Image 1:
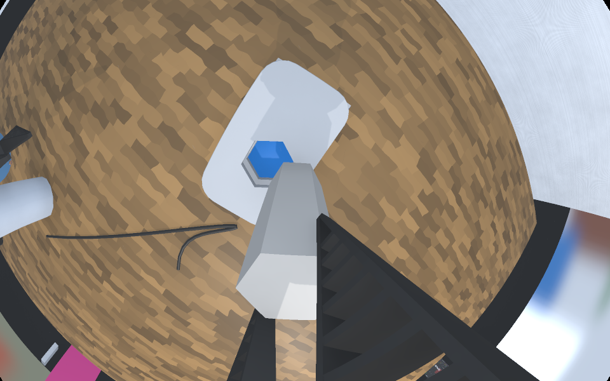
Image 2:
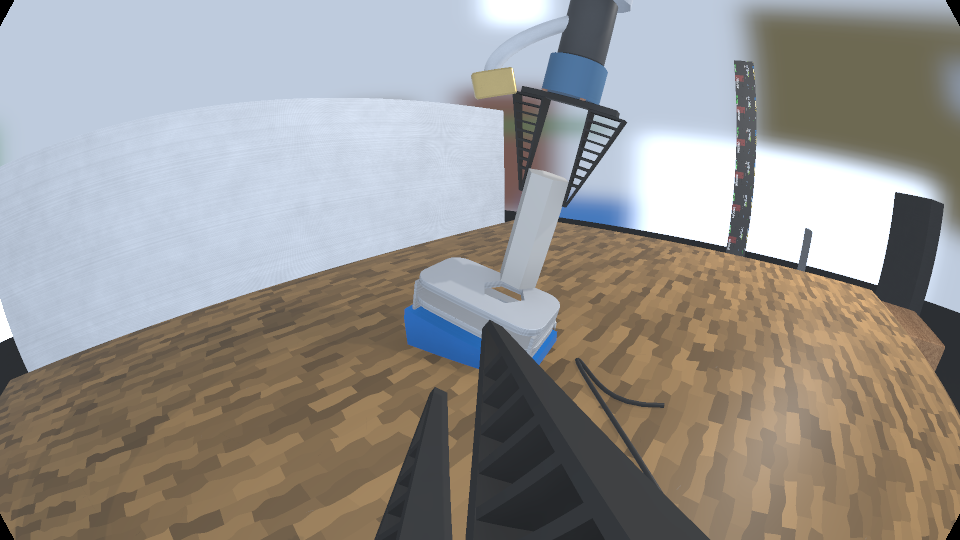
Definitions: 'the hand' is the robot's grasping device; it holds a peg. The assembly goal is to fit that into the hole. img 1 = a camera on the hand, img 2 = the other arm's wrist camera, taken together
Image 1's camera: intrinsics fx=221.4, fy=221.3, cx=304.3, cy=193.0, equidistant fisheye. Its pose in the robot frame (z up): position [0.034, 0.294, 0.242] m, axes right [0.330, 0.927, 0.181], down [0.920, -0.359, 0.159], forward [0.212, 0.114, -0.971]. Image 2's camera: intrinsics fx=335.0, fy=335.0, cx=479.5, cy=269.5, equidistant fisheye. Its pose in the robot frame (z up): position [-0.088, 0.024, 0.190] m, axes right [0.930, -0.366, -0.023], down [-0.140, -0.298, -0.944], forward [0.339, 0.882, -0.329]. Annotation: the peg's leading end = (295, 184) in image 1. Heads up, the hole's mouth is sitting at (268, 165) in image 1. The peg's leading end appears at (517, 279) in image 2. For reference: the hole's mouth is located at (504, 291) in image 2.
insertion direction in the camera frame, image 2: [-0.18, 0.88, 0.43]
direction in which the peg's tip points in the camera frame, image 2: [-0.22, 0.86, 0.46]
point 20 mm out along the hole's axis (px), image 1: (265, 171)
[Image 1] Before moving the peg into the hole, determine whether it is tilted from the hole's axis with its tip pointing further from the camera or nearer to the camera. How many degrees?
nearer, 2.6°
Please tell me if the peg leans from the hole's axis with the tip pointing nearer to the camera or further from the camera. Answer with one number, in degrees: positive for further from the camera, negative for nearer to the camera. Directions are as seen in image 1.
-2.6
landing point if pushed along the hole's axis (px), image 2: (516, 282)
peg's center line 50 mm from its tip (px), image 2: (531, 235)
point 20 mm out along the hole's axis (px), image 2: (508, 273)
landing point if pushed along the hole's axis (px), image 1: (295, 182)
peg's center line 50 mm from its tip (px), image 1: (294, 213)
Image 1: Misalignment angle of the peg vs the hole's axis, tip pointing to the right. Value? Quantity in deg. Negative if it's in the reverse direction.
+1.3
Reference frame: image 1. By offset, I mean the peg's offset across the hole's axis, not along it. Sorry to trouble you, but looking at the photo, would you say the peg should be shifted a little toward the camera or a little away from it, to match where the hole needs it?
toward
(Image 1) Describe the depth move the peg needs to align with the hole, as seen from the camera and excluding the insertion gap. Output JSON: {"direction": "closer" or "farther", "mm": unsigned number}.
{"direction": "closer", "mm": 11}
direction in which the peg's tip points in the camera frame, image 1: [-0.02, -0.39, 0.92]
